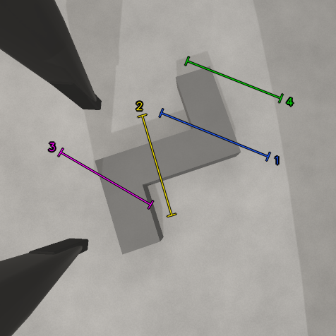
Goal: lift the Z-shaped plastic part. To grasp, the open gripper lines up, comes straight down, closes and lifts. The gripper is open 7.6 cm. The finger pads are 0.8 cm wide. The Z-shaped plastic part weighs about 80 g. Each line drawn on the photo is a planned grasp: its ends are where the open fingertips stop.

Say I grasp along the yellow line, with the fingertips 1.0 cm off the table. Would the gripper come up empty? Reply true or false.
false
